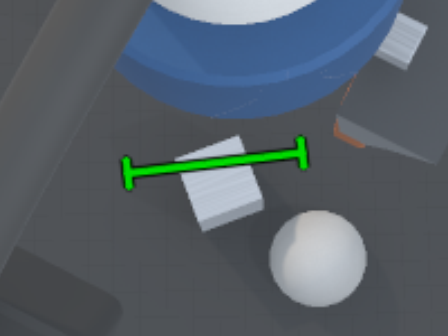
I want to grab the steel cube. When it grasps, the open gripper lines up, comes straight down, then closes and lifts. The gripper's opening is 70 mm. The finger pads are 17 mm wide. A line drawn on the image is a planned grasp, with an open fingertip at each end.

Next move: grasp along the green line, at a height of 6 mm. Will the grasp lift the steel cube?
Yes
